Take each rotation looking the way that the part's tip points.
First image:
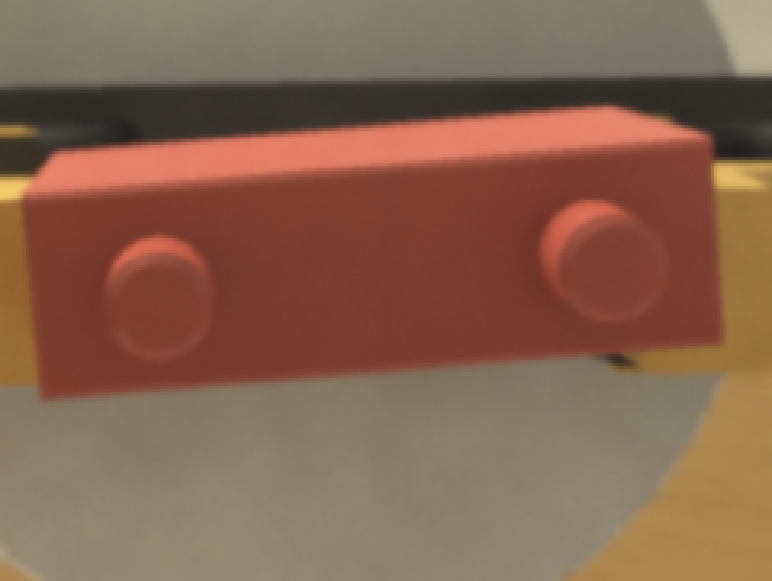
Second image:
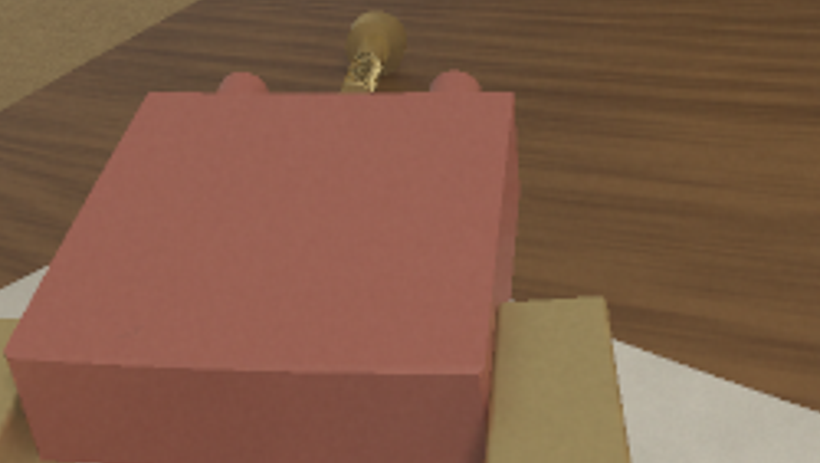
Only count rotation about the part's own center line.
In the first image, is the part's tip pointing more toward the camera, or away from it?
Toward
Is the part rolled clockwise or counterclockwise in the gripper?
Clockwise
